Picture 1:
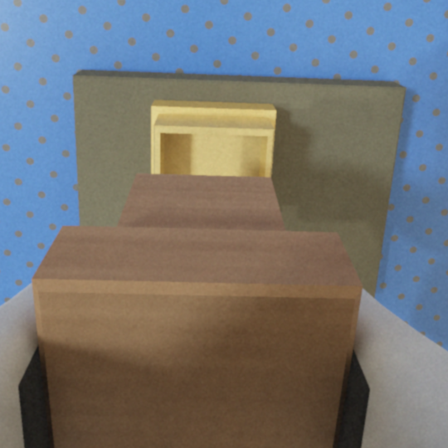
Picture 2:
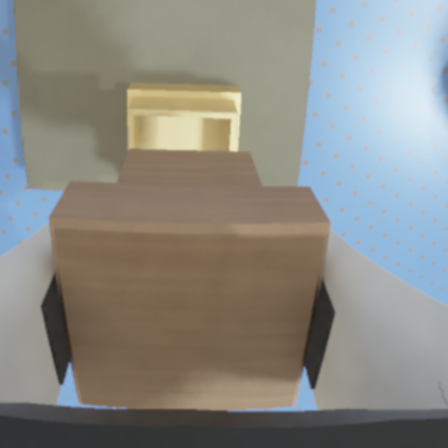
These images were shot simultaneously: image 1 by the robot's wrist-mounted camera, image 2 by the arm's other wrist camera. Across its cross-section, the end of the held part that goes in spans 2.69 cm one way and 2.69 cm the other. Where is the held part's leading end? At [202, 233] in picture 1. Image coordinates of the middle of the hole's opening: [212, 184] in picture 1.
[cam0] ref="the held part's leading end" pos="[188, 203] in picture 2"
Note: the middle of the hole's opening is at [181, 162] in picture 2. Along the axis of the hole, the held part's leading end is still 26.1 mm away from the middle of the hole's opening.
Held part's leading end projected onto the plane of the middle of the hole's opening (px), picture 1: [203, 187]
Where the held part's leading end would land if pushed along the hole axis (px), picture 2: [189, 159]
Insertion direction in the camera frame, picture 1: [-0.03, -0.30, 0.95]
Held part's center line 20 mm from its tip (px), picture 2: [188, 247]
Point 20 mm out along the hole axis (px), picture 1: [213, 217]
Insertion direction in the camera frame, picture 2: [-0.03, -0.30, 0.95]

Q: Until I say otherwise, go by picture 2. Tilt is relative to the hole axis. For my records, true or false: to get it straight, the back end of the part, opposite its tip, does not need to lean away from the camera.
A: False

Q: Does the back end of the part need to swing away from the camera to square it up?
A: Yes
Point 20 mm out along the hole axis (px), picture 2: [179, 194]

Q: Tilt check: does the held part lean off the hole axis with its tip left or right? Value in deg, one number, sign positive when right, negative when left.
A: 0
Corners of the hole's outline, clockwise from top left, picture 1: [160, 132], [267, 136], [260, 233], [159, 230]
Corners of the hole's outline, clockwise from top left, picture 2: [133, 115], [231, 118], [226, 205], [135, 202]

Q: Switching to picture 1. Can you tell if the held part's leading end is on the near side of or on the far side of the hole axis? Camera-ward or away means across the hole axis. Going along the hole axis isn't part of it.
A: Far side

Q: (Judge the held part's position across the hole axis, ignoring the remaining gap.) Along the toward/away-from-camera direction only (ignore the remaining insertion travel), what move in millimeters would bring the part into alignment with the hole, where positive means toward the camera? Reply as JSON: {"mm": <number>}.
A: {"mm": 0.8}
